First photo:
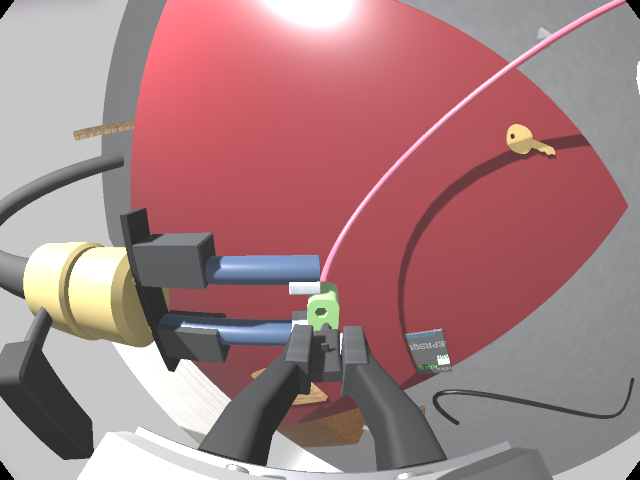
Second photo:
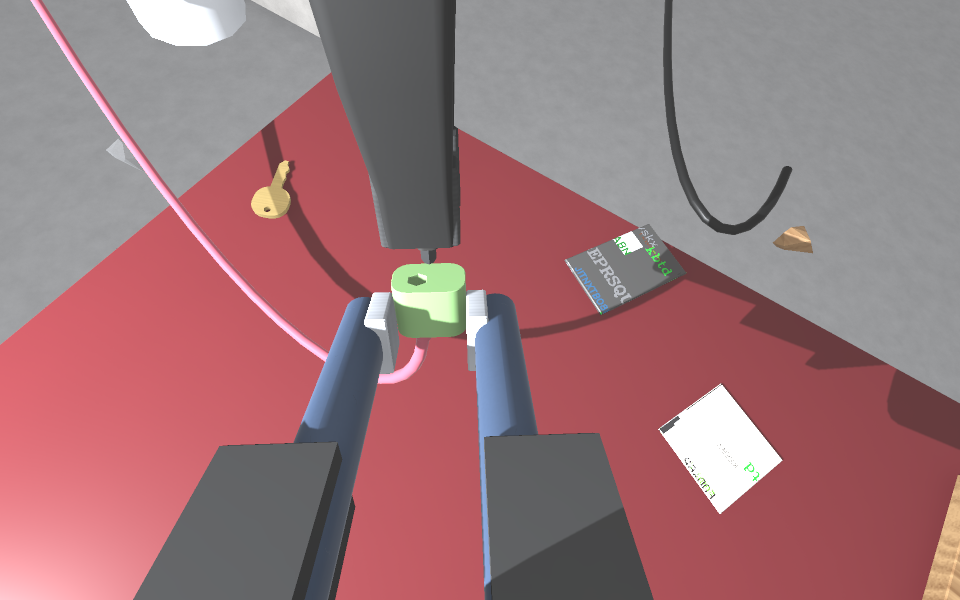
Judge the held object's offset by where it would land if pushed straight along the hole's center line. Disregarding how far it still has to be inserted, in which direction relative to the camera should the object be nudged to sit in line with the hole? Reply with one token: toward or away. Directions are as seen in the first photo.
toward
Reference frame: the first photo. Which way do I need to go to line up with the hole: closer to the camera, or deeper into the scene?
Closer to the camera.
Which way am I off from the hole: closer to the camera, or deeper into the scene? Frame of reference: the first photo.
Deeper into the scene.
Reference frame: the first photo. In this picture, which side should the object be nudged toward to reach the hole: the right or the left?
It should be nudged toward the left.
